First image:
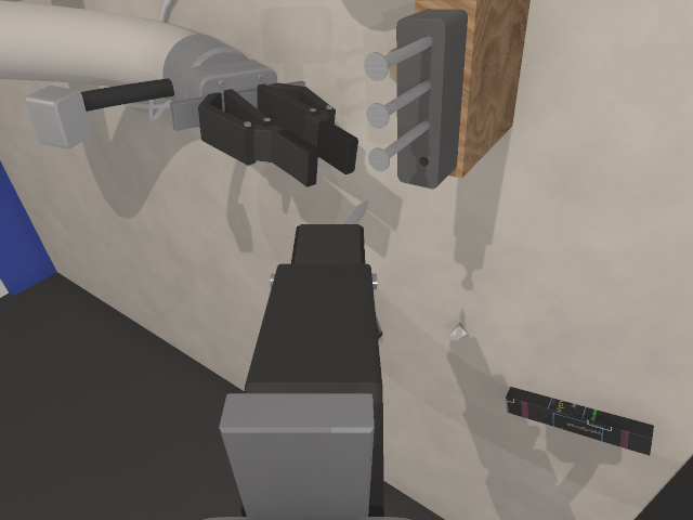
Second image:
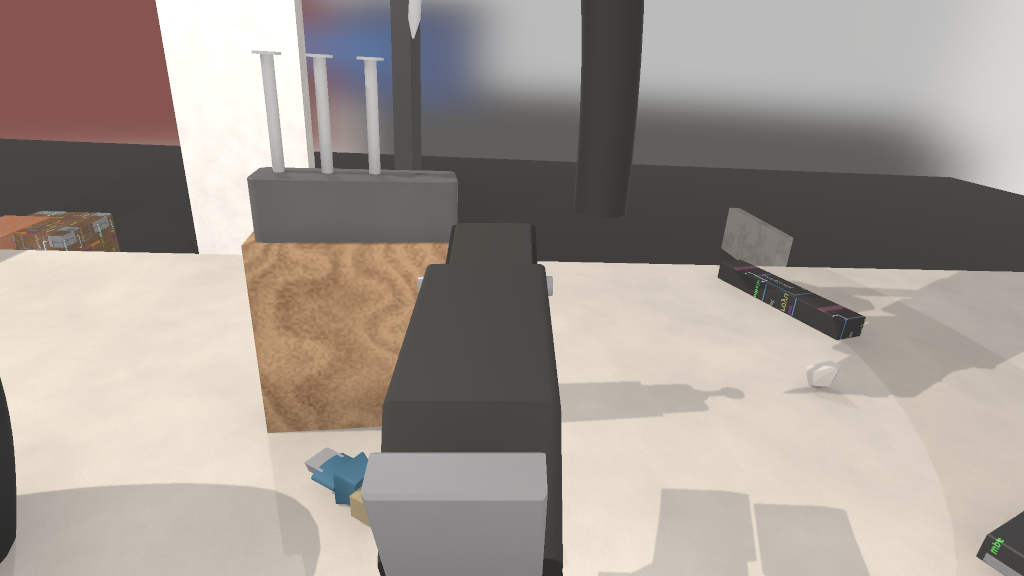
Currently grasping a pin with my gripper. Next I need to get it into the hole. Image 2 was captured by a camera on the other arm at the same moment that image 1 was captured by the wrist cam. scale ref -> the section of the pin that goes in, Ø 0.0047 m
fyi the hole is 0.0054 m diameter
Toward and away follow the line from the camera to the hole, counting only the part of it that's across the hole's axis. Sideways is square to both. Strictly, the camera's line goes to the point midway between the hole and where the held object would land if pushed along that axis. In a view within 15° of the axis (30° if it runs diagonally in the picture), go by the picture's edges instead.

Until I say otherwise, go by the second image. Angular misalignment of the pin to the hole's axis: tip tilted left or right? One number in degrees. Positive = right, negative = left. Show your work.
Tip at (413, 38)
10 mm back along its center line: (414, 10)
If it were straight, that would be at (412, 10)
The difference has a component of 2.0 px right
At about 2.63 px/mm, that's 2.0 / 2.63 = 0.8 mm
Its tail end leans asin(0.8 / 10) = 5° that way, so its tip points left
Final answer: -5

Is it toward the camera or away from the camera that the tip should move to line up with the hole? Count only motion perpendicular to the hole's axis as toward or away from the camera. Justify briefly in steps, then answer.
The second image: tip at (413, 38), hole at (420, 173)
The first image: tip at (367, 200), hole at (423, 161)
Let g be the gap along the axis, d the offset away from the second image's camera, and s the offset to the right in the second image
s ≈ -2.5 mm
In the second image it looks 52.0 mm out along the axis: 0.98 g + 0.19 d = 52.0
In the first image it looks -3.1 mm across the axis (down is positive): 0.73 d + 0.68 s = -3.1
Solving: g = 53.4 mm, d = -1.9 mm
Final answer: Away

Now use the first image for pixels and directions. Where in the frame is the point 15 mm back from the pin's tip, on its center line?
(353, 219)

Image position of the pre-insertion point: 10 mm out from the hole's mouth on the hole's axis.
(415, 169)

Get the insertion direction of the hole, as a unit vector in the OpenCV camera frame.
[0.55, -0.52, 0.65]

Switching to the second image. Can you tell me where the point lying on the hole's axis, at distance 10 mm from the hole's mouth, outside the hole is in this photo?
(420, 150)

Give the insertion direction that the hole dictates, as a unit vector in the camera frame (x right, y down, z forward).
[-0.05, 0.92, 0.39]

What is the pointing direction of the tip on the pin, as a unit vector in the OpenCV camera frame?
[-0.10, 0.97, 0.23]

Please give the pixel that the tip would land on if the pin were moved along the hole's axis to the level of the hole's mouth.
(414, 174)

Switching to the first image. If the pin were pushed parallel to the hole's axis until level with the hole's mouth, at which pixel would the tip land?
(420, 156)
